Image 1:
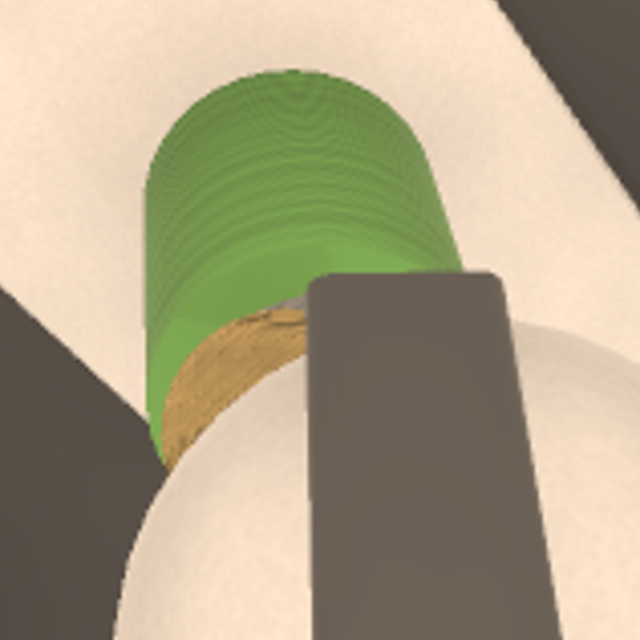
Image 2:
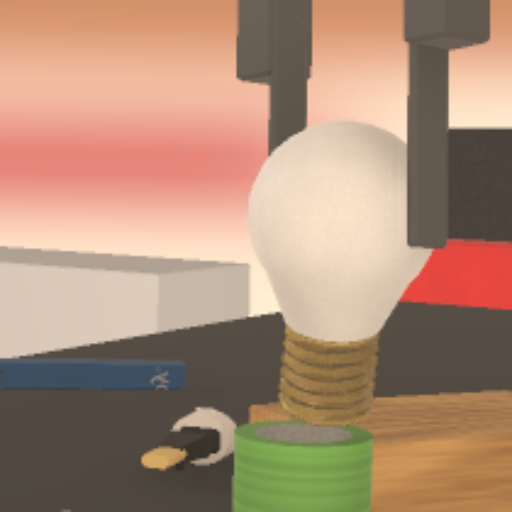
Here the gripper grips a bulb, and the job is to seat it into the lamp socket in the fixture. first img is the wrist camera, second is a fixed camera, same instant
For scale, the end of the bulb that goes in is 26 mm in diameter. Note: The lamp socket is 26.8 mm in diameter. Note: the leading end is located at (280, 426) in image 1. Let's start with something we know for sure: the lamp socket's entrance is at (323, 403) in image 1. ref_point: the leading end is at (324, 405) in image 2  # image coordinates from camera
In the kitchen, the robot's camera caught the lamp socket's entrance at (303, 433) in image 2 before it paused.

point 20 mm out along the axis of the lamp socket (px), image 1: (342, 517)
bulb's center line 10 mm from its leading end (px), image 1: (303, 458)
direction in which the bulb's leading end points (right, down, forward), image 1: [-0.31, -0.40, 0.86]
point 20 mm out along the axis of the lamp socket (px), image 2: (305, 361)
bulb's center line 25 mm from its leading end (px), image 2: (332, 323)
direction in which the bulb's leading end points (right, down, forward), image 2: [-0.02, 0.90, 0.43]
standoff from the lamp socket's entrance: 7.7 mm
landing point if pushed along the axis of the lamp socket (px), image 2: (323, 432)
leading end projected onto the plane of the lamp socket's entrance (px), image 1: (275, 386)
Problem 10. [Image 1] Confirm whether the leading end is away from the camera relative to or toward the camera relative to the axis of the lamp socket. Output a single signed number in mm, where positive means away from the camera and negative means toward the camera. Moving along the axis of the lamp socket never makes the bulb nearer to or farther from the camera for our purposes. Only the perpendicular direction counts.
-3.1
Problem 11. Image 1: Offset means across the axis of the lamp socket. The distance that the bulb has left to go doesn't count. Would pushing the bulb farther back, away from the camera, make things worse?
No
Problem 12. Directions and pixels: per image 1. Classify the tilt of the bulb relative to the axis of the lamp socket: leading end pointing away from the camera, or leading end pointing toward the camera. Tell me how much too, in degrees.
15° away
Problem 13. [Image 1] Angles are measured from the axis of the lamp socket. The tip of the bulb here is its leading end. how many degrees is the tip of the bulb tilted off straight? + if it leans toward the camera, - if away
-15°
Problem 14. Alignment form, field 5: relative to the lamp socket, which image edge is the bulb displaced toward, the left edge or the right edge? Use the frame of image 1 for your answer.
Left edge
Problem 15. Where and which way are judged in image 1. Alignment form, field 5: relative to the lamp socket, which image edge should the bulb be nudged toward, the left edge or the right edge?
Right edge
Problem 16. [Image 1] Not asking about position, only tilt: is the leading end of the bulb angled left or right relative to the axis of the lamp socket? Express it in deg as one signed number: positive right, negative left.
-11
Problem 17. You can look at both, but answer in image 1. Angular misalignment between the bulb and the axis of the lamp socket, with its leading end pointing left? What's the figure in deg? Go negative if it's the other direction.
11
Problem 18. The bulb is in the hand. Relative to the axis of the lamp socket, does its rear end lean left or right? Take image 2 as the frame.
right
